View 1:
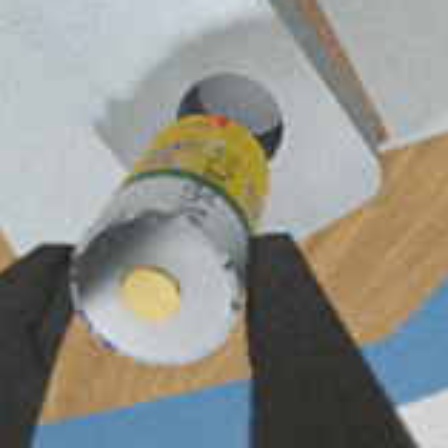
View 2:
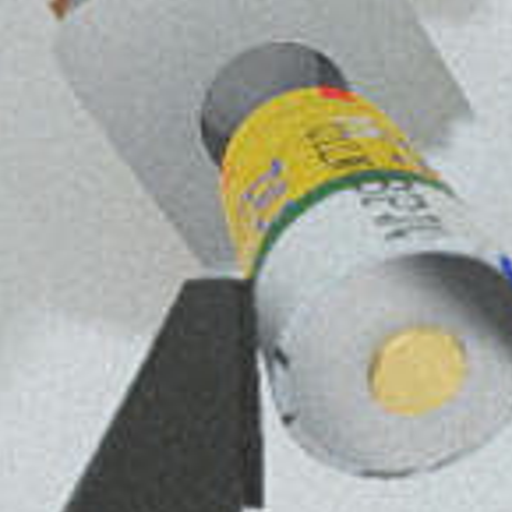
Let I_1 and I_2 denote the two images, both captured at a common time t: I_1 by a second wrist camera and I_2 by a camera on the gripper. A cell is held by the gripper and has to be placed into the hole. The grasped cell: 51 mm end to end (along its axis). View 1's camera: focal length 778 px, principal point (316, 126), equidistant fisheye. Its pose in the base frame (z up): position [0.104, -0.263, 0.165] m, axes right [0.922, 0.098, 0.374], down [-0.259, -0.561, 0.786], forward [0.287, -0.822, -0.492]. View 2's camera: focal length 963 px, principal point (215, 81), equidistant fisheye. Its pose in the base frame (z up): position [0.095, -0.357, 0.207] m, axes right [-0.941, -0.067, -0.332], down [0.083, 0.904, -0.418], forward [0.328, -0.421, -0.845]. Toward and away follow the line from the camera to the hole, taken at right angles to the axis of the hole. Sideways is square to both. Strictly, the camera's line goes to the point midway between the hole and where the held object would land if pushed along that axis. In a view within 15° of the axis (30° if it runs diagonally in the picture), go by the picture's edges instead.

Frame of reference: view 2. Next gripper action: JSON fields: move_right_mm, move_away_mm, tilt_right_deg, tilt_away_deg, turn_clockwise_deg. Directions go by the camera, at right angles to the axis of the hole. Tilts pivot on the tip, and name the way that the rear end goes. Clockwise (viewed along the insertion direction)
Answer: {"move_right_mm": -0.1, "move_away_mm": 0.2, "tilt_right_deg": 1, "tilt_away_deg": -1, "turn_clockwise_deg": 0}
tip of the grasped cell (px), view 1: (207, 175)
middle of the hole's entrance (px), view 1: (229, 126)
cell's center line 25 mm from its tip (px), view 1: (183, 224)
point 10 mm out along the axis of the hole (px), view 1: (222, 140)
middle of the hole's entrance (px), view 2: (278, 119)
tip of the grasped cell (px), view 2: (314, 177)
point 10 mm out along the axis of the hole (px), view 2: (288, 135)
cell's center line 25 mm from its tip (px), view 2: (355, 254)
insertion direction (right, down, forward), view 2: [-0.09, -0.22, 0.97]
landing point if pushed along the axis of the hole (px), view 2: (278, 118)
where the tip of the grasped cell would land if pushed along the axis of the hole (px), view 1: (229, 127)
